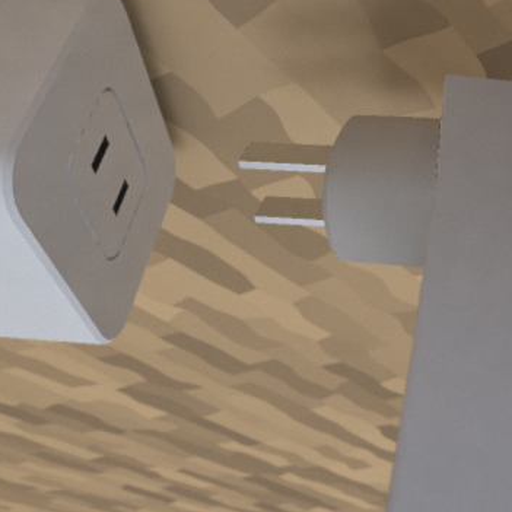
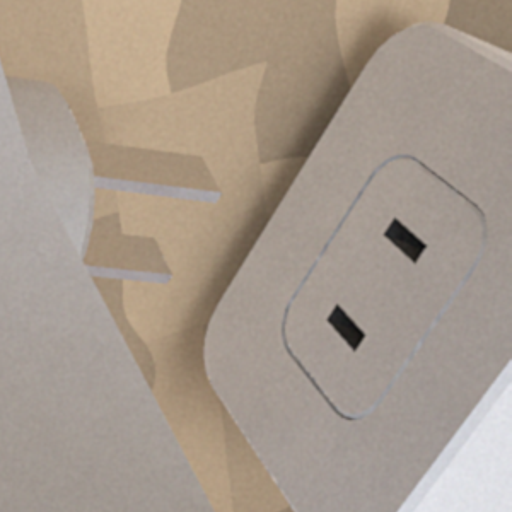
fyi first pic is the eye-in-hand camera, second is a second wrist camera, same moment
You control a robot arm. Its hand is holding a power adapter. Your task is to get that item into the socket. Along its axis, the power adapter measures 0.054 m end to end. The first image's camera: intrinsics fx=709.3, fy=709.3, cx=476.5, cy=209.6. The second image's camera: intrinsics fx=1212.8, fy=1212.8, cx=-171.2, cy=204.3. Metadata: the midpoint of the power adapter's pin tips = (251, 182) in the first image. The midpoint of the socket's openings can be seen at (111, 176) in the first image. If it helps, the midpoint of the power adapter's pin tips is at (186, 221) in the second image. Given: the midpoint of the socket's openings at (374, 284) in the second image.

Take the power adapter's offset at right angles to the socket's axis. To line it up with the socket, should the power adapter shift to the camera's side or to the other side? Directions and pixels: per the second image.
the camera's side
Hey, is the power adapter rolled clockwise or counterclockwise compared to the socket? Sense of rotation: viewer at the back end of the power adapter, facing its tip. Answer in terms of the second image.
Clockwise
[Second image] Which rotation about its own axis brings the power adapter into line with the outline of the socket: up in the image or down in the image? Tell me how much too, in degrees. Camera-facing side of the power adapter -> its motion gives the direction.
14 deg up
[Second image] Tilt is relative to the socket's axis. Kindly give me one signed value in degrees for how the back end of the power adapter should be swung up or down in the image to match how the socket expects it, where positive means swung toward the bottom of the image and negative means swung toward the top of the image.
-11°
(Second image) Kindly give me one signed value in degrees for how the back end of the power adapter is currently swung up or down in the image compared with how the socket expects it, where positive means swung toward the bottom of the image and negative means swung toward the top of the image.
+11°
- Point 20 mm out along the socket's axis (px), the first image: (220, 186)
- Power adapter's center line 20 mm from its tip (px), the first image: (354, 188)
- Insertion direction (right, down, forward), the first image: [-0.99, -0.09, -0.08]
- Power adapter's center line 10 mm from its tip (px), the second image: (108, 211)
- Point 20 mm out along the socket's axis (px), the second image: (234, 234)
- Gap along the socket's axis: 25.6 mm
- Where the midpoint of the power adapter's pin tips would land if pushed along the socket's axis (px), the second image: (366, 285)
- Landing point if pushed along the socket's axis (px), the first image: (111, 169)
